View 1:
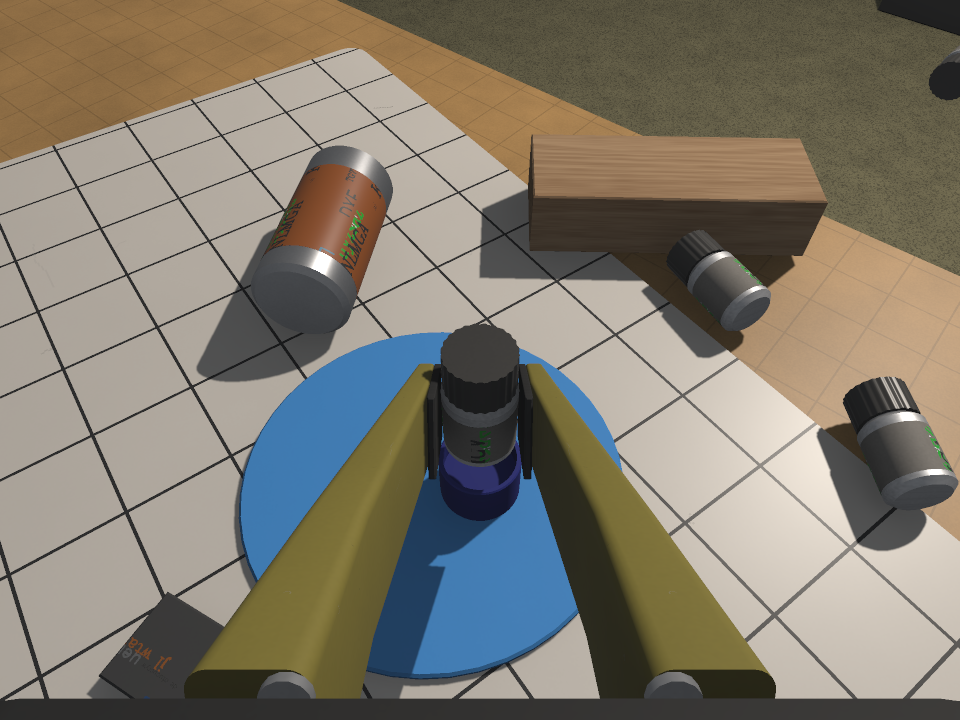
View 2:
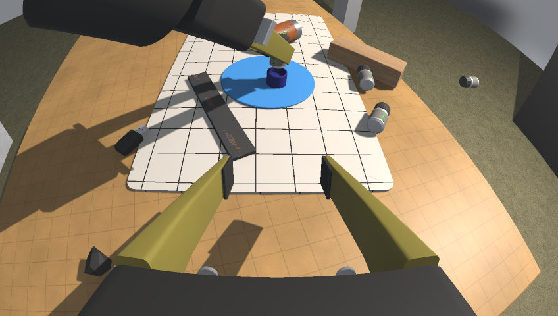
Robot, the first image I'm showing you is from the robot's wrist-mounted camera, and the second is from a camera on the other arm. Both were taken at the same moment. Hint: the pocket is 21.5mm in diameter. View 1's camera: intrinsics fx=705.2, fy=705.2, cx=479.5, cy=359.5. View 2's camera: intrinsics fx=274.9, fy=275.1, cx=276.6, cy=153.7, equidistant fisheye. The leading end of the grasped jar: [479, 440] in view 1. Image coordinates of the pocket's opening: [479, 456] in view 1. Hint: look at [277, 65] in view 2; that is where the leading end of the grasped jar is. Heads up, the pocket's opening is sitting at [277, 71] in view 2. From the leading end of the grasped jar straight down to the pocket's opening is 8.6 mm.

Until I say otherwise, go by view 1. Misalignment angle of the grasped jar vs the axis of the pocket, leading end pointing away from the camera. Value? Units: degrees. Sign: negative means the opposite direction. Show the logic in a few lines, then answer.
If it were straight, the grasped jar would be seen about 32° from end-on
It's seen about 34° from end-on
Its rear end leans 34 - 32 = 2° farther from the camera, so its leading end points closer to the camera
=> -2
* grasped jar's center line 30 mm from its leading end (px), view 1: [480, 371]
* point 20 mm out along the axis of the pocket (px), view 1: [479, 417]
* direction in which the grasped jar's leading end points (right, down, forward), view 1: [0.00, 0.65, 0.76]
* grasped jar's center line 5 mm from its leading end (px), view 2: [278, 61]
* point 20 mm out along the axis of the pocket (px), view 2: [278, 57]
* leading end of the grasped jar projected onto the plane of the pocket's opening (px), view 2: [277, 71]
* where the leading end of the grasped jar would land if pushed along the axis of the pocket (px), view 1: [479, 455]
